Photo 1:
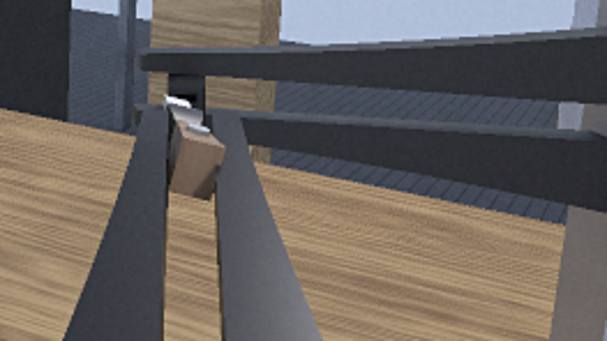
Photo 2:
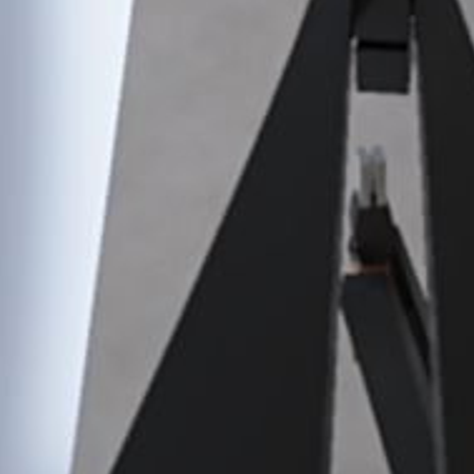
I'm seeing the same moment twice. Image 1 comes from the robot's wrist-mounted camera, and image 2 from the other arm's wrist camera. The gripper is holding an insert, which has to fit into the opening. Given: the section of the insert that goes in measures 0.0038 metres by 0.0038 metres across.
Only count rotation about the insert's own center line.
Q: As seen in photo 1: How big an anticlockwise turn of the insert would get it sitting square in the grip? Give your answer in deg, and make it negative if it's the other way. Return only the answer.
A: 16
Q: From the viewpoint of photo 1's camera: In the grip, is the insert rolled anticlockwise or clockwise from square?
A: Clockwise
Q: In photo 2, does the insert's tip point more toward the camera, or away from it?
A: Toward
